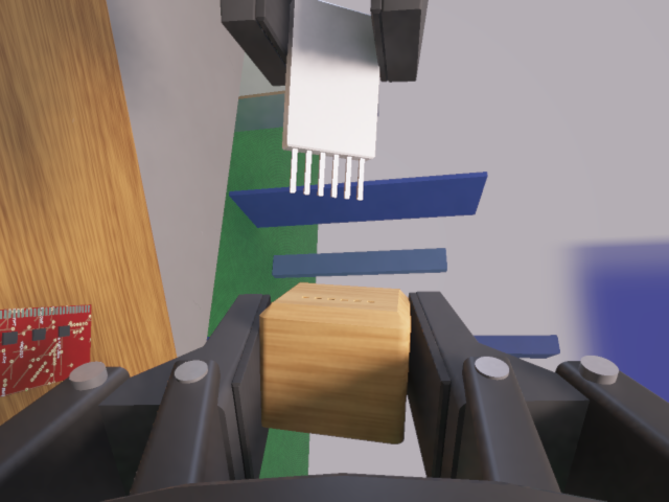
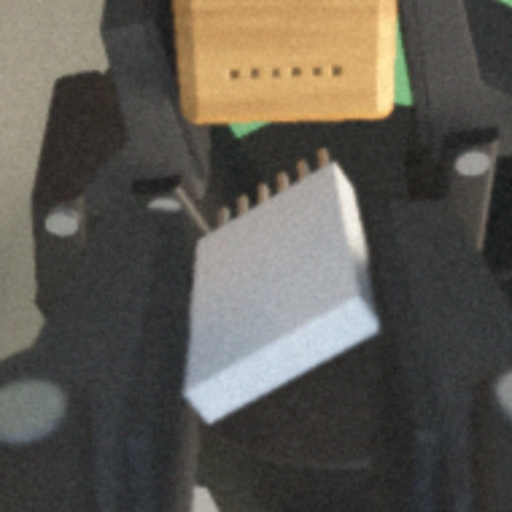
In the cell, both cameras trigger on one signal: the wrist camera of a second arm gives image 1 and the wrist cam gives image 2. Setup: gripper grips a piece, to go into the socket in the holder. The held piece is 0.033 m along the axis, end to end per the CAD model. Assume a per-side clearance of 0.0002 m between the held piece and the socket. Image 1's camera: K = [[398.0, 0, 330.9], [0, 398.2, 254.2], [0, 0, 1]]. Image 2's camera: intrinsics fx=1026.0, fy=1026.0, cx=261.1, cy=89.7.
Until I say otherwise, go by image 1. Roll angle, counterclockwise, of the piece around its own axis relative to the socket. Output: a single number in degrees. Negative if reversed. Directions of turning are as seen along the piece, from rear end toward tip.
+31.2

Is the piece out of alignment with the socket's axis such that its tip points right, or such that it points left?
Left

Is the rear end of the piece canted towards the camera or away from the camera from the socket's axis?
Away

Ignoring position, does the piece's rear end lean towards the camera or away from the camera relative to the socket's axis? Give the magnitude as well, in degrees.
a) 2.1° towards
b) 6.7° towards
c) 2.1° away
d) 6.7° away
d

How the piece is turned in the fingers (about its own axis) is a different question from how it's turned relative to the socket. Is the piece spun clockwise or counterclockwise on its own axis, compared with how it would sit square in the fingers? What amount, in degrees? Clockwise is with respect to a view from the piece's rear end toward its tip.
Counterclockwise, 31.2°

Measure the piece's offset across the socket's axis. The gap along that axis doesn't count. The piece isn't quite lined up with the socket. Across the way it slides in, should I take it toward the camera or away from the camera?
away
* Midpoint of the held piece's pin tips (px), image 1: [326, 196]
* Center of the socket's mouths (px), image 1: [337, 299]
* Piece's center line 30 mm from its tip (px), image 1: [336, 26]
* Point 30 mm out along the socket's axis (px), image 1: [342, 138]
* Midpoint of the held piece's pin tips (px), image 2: [272, 181]
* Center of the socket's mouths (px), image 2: [285, 72]
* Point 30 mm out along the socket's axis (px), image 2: [293, 209]
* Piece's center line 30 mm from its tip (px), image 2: [280, 342]
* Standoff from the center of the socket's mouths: 19 mm
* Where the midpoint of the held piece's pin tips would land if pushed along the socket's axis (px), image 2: [270, 97]
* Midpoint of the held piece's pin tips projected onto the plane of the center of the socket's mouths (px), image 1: [324, 302]
